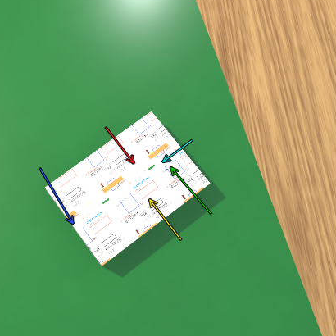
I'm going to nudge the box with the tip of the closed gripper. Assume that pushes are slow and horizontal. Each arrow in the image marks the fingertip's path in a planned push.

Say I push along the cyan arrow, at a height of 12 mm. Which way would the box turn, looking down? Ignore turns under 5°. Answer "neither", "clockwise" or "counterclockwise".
neither
